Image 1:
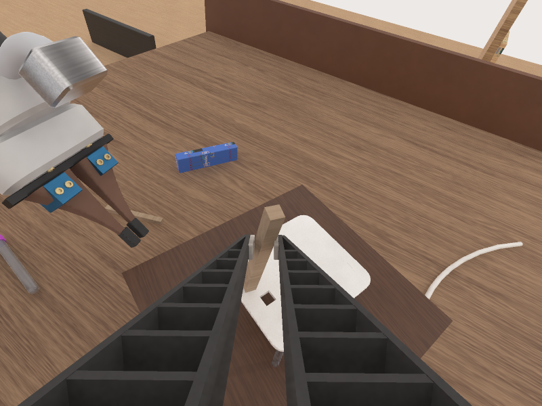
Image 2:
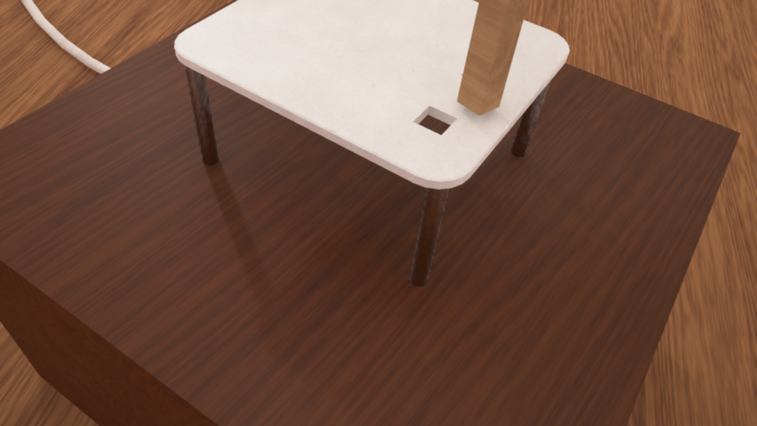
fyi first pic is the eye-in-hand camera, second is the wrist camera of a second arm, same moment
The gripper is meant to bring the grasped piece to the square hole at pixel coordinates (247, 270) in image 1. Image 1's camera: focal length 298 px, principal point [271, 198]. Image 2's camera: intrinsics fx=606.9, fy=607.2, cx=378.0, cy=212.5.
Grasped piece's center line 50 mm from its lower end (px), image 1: [262, 249]
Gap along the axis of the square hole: 1.2 mm
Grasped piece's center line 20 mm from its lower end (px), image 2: [497, 26]
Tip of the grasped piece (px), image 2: [478, 104]
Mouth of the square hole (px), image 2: [435, 120]

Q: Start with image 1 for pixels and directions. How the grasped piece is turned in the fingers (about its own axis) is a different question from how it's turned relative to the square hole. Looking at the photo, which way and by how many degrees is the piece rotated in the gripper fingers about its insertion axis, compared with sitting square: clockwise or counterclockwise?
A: counterclockwise, 21.9°

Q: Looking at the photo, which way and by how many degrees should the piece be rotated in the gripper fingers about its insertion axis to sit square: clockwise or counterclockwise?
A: clockwise, 21.9°
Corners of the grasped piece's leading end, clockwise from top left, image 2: [456, 101], [476, 93], [499, 106], [479, 115]
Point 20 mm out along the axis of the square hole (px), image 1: [248, 255]

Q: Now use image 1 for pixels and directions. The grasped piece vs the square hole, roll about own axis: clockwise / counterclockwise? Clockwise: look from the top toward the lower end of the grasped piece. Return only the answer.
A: Clockwise

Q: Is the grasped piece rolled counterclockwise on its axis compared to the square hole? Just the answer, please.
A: No

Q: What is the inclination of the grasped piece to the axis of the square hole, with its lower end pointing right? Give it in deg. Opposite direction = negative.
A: -5.6
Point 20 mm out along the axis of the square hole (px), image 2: [448, 46]

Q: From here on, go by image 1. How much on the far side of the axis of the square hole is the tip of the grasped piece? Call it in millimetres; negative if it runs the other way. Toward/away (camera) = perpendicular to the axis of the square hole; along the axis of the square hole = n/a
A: -11.8

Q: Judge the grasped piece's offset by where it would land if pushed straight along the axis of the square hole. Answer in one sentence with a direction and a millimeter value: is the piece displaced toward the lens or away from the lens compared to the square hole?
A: It is displaced 11.8 mm toward the lens.

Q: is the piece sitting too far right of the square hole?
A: yes

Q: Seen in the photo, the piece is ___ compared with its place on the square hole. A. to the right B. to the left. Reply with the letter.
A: A
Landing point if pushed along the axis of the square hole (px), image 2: [477, 108]

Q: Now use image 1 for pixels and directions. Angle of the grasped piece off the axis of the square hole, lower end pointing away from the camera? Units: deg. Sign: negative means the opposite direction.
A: 3.9
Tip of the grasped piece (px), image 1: [248, 286]
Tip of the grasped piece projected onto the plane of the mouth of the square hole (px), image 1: [248, 286]
